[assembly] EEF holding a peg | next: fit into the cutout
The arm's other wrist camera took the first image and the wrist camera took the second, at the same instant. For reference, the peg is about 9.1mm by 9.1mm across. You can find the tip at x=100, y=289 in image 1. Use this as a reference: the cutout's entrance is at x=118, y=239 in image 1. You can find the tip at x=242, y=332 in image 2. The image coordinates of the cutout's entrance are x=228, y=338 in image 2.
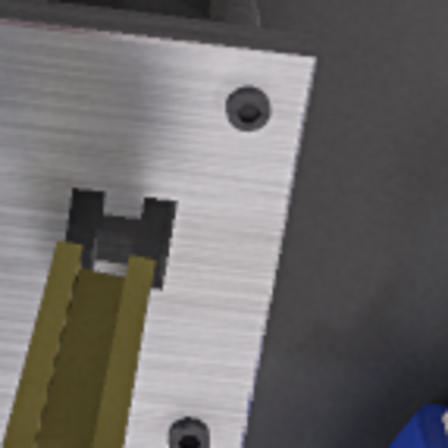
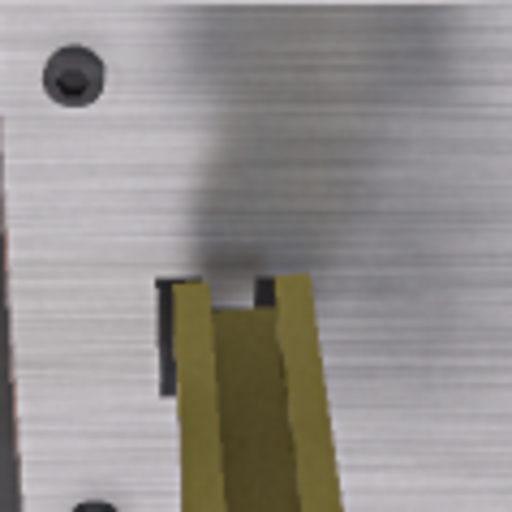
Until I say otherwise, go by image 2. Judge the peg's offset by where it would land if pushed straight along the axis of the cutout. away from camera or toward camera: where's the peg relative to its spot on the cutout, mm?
toward camera, 3.2 mm

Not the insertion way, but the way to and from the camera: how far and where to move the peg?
3.2 mm farther from the camera

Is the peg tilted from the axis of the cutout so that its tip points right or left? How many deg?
Left, 7°

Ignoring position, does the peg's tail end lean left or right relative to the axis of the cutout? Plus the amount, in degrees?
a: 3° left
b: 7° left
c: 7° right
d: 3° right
c

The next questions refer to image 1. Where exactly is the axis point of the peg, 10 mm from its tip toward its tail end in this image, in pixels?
x=84, y=362

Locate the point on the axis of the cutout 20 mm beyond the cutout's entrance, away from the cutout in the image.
x=118, y=389

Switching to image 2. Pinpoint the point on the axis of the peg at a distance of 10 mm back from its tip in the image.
x=251, y=434

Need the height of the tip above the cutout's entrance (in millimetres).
3.4 mm

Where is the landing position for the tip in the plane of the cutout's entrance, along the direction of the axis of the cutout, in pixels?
x=245, y=300

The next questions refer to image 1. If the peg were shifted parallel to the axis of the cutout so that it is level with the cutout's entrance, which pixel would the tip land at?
x=100, y=266

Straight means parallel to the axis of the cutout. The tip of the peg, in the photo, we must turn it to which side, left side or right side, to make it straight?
left

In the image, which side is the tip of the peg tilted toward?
Right
